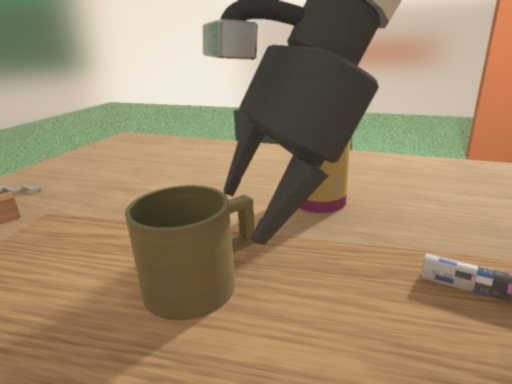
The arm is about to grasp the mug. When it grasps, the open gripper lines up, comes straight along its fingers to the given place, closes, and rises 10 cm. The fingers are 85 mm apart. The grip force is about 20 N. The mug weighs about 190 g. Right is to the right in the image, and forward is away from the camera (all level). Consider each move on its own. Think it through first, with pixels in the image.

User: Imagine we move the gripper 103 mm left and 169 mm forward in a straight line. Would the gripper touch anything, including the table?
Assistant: Path of the gripper's tip: (240, 214) to (164, 156)
Height above the table: 57 mm to 57 mm
After 33 mm, a finger hits the mug at (229, 220).
Answer: Yes

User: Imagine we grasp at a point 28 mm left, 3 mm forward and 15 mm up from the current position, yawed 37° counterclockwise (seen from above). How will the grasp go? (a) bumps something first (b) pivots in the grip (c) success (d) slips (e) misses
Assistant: Open fingertips: (170, 188) and (246, 210)
Their height above the table: 72 mm
Way in: clear.
The fingers overlap it by 10 mm from their tips.
They meet a corner or a slope.
That's too steep for friction to hold.
Answer: d

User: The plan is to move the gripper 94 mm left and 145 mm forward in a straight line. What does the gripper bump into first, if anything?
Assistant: Path of the gripper's tip: (240, 214) to (167, 162)
Height above the table: 57 mm to 57 mm
After 31 mm, a finger hits the mug at (229, 221).
Answer: The mug

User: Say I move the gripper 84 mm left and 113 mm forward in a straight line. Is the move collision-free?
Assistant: Path of the gripper's tip: (240, 214) to (169, 171)
Height above the table: 57 mm to 57 mm
After 28 mm, a finger hits the mug at (229, 223).
Answer: No.

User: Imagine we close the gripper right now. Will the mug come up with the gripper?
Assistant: Open fingertips: (228, 195) and (255, 239)
Their height above the table: 57 mm
Way in: clear.
The fingers overlap it by 13 mm from their tips.
Width at the pads: 14 mm
Once gripped, the pads press on it head-on.
Weight: about 190 g
Center of mass: (191, 252)
The pads can hold that.
Answer: Yes.
